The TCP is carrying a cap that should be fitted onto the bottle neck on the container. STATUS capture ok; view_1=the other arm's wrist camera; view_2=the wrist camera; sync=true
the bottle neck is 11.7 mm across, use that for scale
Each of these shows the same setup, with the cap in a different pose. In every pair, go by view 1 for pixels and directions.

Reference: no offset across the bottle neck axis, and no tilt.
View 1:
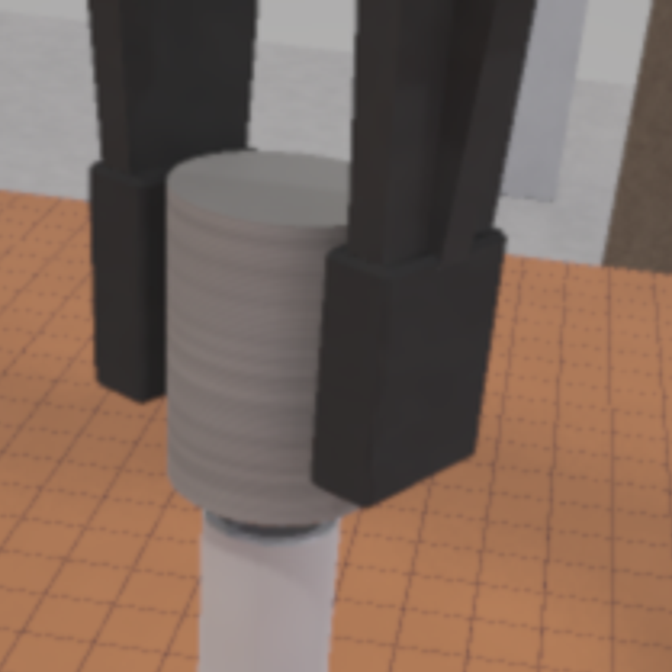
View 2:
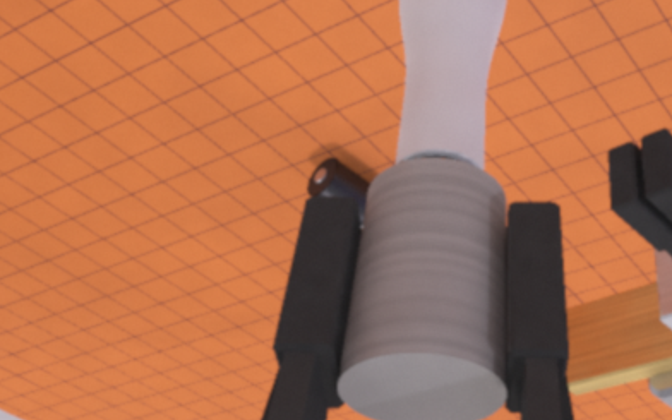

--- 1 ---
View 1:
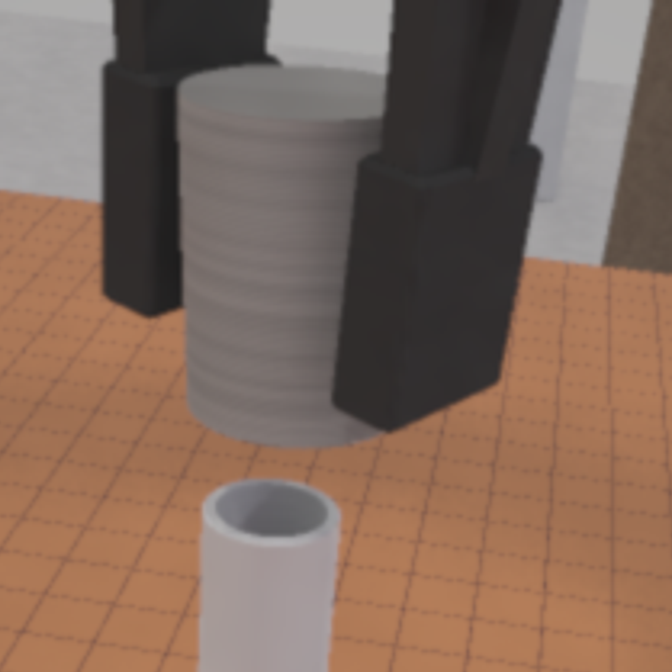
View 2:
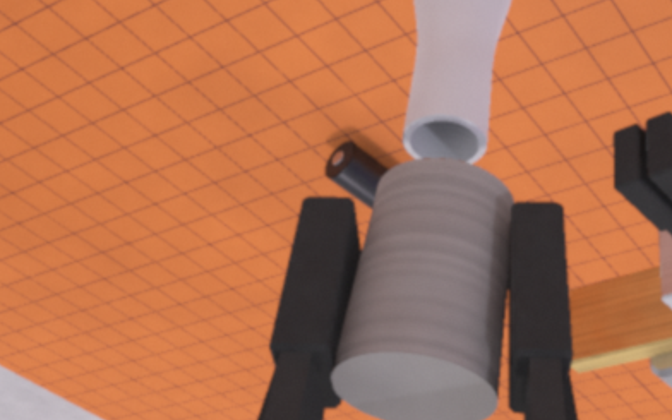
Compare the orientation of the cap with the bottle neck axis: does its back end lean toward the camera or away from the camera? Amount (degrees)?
Away, 2°
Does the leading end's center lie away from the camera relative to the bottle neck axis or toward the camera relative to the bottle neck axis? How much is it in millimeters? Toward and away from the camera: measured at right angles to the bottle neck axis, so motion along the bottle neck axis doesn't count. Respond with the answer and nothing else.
0 mm
